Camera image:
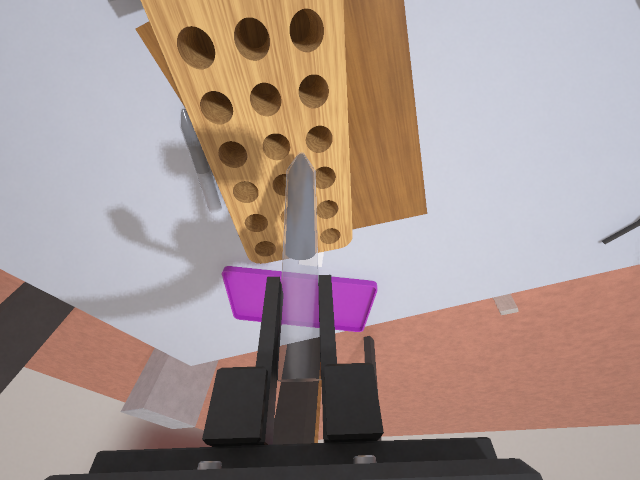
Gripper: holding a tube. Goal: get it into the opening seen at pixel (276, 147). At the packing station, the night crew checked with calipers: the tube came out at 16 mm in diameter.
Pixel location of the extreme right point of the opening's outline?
(290, 144)
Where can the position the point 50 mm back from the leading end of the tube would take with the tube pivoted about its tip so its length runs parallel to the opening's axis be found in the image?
(314, 202)
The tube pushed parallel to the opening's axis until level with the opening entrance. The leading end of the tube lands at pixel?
(297, 141)
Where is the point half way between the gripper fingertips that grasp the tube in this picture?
(300, 284)
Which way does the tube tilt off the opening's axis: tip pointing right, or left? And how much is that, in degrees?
Right, 9°
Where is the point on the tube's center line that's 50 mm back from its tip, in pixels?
(300, 226)
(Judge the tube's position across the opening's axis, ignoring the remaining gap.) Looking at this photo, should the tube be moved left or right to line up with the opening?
It should be moved left.
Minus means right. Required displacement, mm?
13.9 mm
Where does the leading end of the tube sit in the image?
(301, 154)
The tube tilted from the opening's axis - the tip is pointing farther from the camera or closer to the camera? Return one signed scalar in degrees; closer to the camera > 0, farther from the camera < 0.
17
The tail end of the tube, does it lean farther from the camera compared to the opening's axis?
Yes
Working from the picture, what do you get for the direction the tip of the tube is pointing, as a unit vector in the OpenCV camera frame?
[-0.03, -0.86, 0.52]
